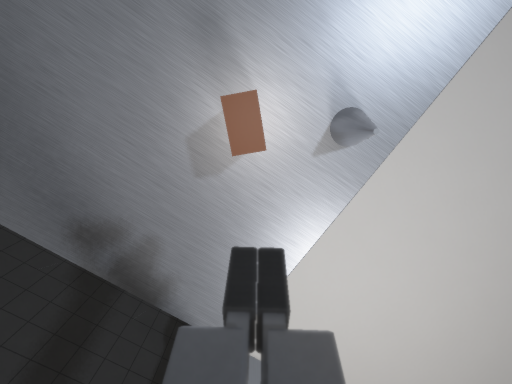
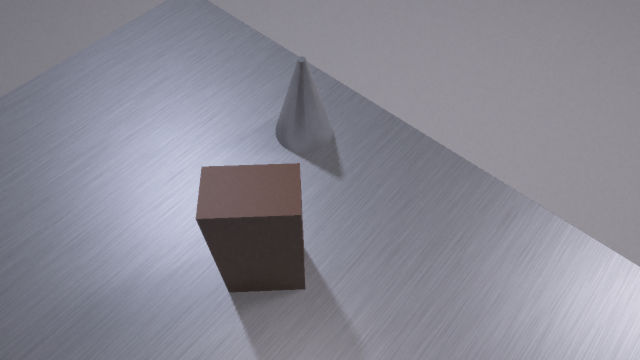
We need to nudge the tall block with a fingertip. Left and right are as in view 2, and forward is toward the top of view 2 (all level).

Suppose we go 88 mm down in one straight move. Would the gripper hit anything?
No
